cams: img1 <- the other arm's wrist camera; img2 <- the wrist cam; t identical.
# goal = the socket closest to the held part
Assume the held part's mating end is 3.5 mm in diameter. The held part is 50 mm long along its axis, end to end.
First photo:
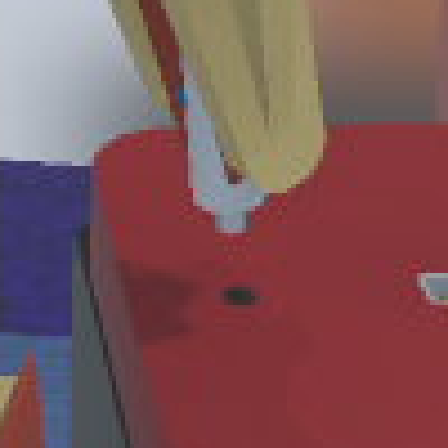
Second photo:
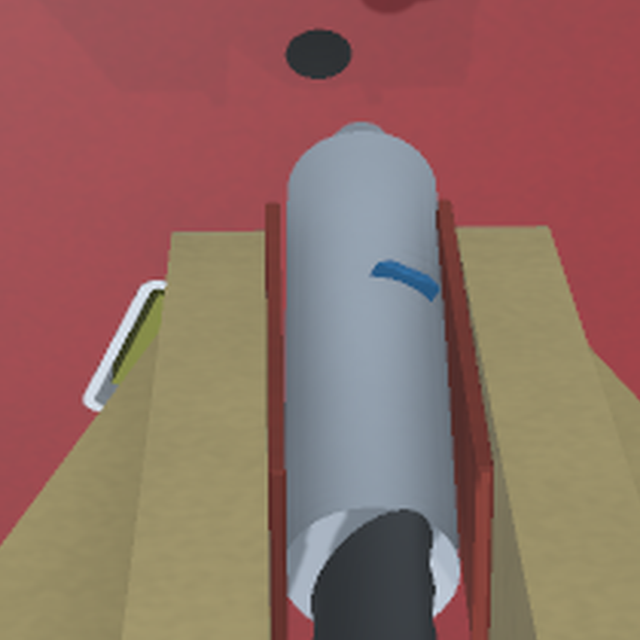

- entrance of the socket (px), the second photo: [318, 54]
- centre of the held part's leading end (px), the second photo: [360, 145]
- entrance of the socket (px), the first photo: [239, 296]

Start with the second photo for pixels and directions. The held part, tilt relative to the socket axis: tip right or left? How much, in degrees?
1° right
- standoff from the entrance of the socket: 8.2 mm

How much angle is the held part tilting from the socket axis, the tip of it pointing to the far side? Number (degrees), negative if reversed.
+9

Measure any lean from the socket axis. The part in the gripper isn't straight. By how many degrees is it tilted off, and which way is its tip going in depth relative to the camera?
9°, tip away from the camera

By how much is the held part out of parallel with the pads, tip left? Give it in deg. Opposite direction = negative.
-1
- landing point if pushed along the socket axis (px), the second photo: [356, 50]
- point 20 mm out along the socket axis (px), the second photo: [326, 299]
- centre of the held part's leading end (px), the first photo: [231, 225]
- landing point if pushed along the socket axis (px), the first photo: [226, 287]
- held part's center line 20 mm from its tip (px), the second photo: [366, 368]

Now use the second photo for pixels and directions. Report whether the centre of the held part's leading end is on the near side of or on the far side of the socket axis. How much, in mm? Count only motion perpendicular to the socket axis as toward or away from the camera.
0.2 mm to the near side

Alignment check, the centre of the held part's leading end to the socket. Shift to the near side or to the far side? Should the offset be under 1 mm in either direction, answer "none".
none
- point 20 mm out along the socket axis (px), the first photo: [252, 139]

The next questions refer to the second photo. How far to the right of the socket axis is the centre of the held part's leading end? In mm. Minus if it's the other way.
+2.2

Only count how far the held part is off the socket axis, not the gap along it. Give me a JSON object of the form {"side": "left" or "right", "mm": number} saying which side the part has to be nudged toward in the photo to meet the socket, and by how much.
{"side": "left", "mm": 2.2}
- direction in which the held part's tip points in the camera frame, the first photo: [0.01, 0.75, 0.66]

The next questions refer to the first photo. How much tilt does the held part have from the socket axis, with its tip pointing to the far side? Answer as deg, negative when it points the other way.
+6

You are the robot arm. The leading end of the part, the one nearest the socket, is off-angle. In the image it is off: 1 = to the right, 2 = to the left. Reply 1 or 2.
1

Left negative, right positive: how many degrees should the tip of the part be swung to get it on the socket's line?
-6°

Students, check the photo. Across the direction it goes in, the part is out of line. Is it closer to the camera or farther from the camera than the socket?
Farther

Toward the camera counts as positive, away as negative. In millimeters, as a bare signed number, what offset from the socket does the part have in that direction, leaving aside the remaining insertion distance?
-1.7
